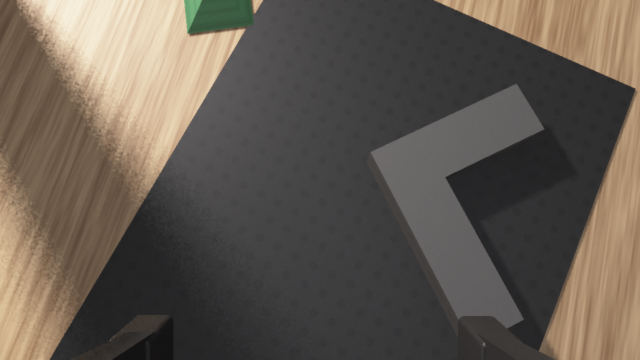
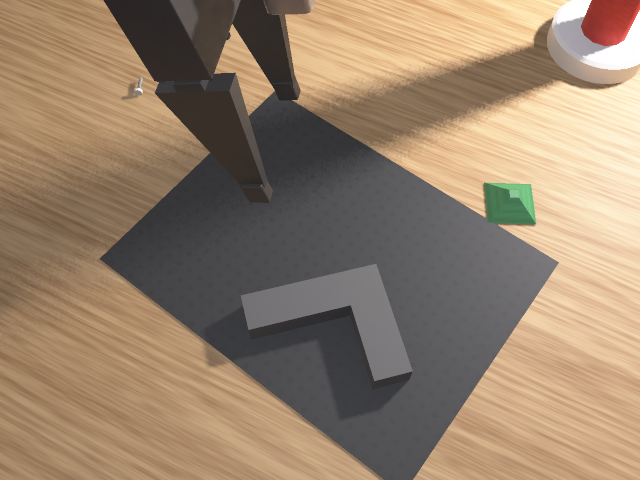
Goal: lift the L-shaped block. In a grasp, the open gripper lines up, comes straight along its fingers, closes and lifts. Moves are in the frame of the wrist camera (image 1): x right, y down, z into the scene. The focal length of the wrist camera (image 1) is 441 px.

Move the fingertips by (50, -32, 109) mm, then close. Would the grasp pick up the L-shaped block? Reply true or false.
true
